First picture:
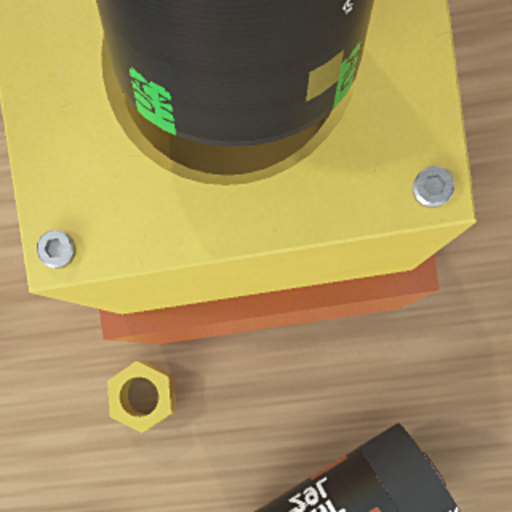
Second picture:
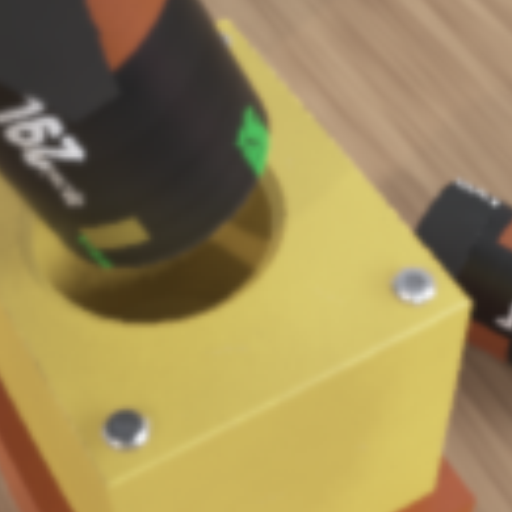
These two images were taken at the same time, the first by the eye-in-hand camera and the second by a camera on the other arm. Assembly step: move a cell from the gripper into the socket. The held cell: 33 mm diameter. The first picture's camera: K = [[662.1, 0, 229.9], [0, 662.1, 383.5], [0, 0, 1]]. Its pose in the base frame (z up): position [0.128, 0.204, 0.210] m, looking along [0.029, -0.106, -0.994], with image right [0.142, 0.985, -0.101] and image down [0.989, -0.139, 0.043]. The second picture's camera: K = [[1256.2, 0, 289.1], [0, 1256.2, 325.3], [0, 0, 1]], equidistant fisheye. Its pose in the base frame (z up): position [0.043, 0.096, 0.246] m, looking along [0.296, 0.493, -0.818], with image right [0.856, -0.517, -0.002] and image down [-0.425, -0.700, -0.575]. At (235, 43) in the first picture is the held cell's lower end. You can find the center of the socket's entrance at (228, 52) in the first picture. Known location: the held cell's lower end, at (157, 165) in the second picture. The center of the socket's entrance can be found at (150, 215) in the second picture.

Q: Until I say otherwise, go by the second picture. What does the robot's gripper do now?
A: Tilt the cell's upper end 21° right, pivoting on its bottom. Shift the cell 1.8 mm left and 2.2 mm towards the camera. Then guide it straight in.
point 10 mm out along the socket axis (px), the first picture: (220, 17)
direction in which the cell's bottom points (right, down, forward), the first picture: [0.02, 0.31, 0.95]
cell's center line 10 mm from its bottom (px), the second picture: (123, 120)
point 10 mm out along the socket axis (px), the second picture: (144, 166)
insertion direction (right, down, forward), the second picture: [0.00, 0.57, 0.82]
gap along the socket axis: 7.6 mm
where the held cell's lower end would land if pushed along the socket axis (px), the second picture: (162, 202)
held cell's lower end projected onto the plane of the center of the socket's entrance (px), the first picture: (240, 68)
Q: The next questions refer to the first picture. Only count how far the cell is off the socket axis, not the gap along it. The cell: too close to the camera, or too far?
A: Too close
